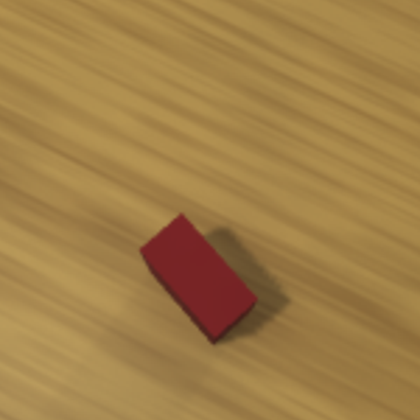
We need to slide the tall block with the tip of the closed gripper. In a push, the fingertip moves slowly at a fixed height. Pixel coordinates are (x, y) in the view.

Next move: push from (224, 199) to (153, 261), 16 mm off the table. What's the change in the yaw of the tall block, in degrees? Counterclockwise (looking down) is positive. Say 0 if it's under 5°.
48
